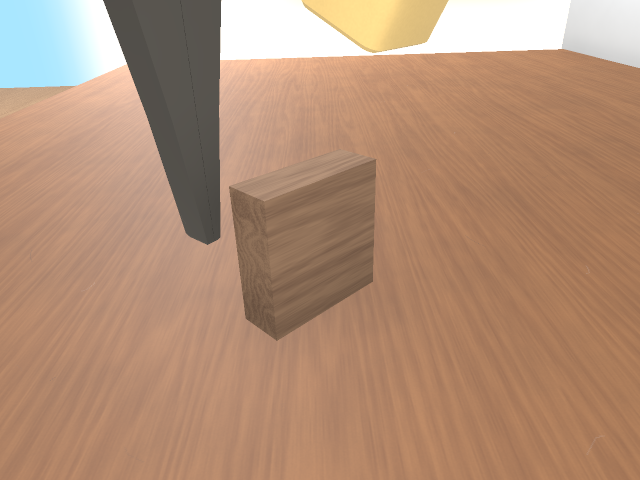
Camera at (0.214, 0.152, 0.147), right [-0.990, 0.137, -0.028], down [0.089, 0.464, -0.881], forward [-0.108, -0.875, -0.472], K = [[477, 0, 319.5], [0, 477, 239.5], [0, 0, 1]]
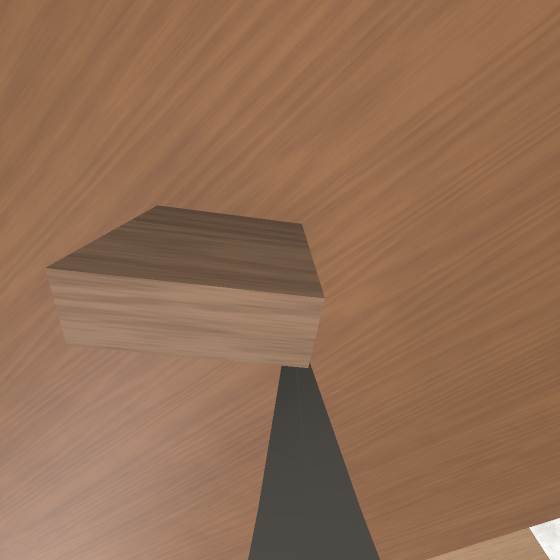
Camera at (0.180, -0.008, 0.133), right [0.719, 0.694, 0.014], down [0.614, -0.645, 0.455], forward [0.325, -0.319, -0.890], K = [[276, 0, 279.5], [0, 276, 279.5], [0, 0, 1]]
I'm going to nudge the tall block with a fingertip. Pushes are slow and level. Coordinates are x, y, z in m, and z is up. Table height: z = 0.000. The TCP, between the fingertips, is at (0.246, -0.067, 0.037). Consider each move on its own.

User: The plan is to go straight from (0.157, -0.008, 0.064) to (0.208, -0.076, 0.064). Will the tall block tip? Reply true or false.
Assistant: true

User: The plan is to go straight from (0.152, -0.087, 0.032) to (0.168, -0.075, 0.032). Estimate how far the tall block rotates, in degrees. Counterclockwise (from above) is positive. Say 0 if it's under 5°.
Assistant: 0

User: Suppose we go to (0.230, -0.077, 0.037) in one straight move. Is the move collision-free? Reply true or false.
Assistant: true

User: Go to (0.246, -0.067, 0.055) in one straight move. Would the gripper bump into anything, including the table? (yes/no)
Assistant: no

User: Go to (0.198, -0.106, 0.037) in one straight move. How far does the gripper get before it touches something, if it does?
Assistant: All the way
